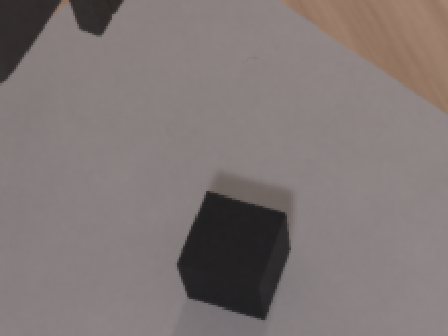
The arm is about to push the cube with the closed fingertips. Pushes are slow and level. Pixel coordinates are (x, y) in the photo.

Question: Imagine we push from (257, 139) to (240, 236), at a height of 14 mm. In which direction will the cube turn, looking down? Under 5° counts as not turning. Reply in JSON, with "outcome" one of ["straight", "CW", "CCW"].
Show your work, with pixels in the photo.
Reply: In the photo, it goes mostly down.
The center of mass is at (236, 256). Projected to the push's height, it's at (237, 260).
The push's line passes through the center of mass.
Pushing down, through the center of mass, slides it with almost no turn.
Answer: {"outcome": "straight"}
